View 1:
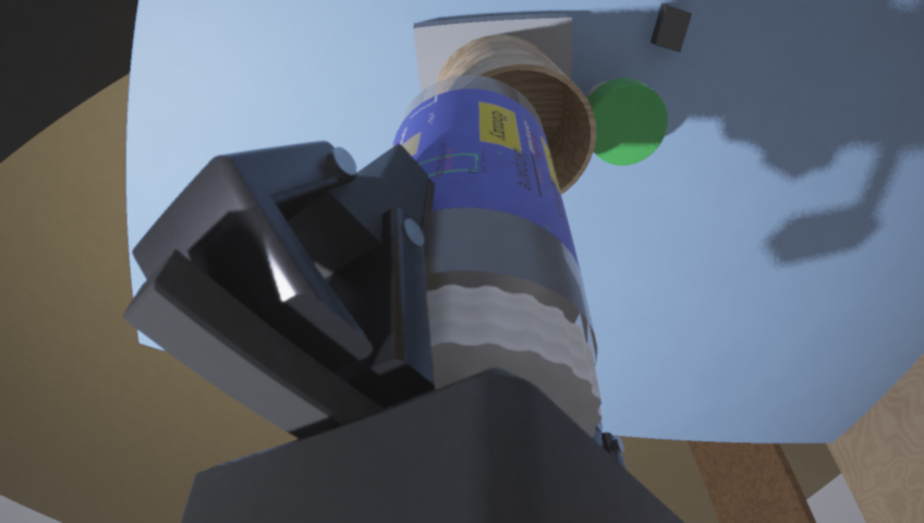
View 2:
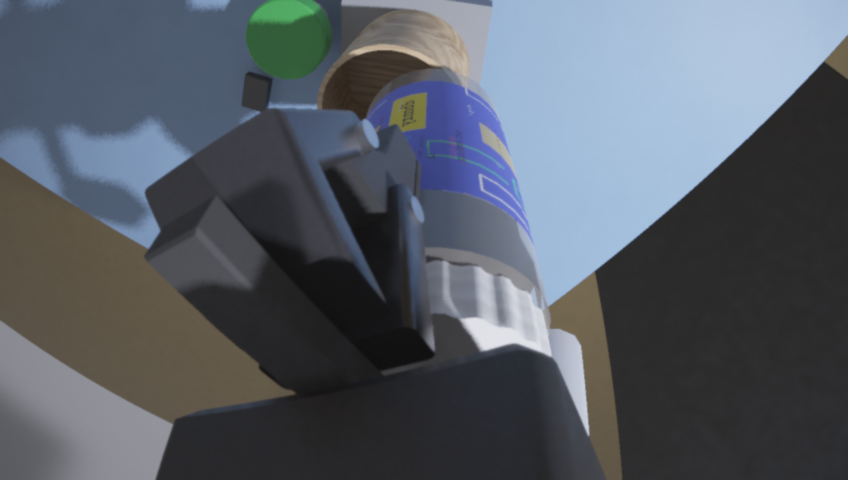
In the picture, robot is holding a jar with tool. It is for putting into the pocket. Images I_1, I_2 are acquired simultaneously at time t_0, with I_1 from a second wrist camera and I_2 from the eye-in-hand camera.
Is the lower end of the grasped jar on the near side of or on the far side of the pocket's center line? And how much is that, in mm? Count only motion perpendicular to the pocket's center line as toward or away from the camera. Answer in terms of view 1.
Near side, 7 mm
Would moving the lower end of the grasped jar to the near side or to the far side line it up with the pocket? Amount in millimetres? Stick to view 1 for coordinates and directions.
Far side, 7 mm
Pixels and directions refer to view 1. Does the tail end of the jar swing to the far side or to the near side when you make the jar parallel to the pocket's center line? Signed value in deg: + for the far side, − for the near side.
-1.4
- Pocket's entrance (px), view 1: [519, 141]
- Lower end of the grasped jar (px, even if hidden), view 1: [470, 142]
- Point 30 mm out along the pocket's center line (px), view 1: [536, 178]
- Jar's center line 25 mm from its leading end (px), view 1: [469, 177]
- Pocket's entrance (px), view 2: [388, 115]
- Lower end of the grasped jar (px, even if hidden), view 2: [432, 130]
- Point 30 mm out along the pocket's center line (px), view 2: [371, 154]
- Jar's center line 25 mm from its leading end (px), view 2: [432, 162]
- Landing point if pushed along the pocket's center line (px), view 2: [433, 127]
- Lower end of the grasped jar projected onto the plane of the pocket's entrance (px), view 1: [469, 139]
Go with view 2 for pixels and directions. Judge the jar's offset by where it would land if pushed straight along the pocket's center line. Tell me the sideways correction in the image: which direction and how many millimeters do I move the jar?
Left, 19 mm
